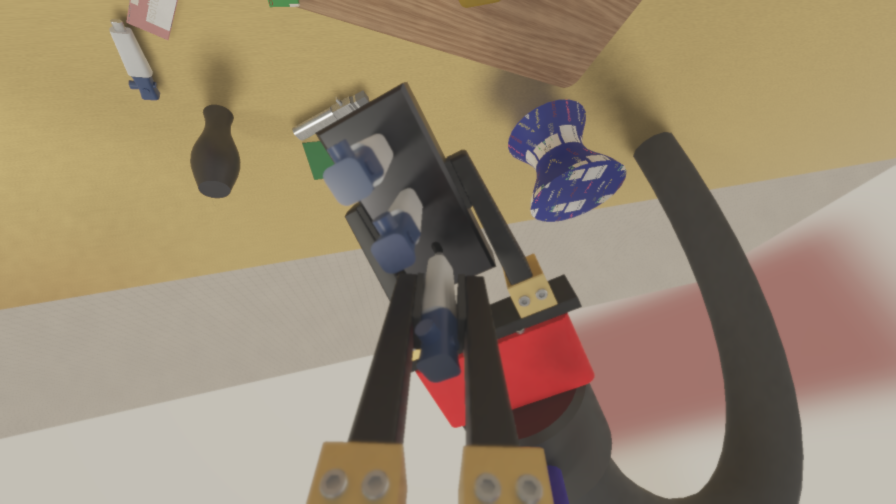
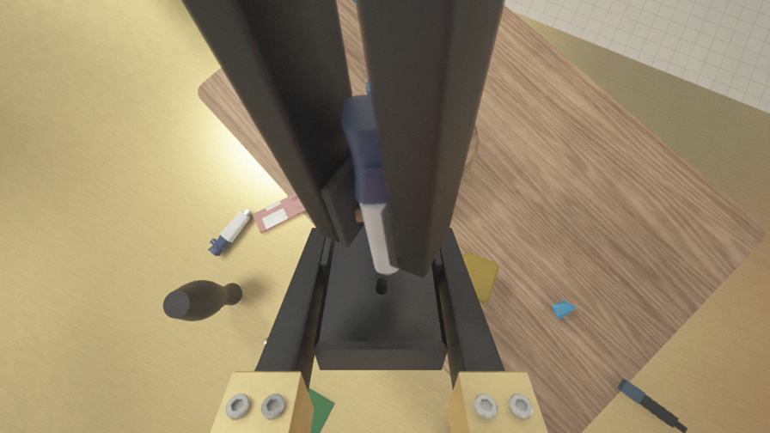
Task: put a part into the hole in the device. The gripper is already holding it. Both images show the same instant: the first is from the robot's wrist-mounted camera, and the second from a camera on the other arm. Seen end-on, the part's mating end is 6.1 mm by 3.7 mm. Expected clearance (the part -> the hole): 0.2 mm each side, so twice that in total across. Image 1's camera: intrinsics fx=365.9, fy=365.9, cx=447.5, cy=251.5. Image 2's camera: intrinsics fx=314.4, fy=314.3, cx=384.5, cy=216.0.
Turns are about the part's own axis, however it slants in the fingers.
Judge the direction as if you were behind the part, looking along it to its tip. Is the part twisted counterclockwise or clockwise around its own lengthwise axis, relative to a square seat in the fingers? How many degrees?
Counterclockwise, 30 deg
